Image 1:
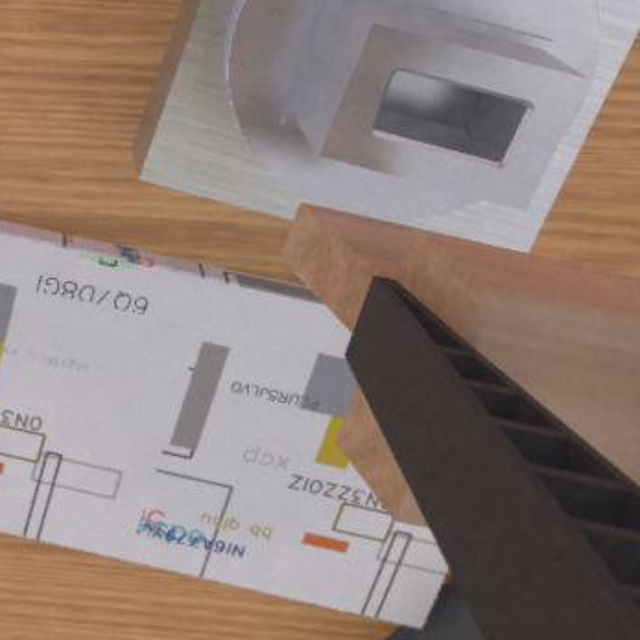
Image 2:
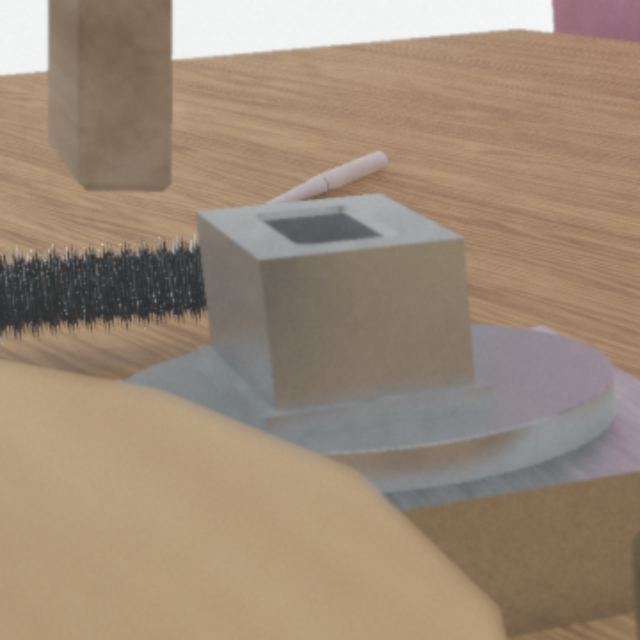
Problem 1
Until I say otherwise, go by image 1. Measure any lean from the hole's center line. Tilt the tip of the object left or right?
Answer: Right
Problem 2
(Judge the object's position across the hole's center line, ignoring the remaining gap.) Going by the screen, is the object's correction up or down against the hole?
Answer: The correction is up on the screen.
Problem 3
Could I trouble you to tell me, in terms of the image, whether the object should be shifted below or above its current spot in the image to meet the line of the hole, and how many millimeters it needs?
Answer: Above, 23.7 mm
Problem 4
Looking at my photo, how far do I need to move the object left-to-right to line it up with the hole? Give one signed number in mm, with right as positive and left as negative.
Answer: +17.6 mm
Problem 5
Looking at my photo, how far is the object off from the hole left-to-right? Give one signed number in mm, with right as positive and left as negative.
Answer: -17.6 mm
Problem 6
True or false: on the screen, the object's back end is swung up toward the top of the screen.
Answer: True
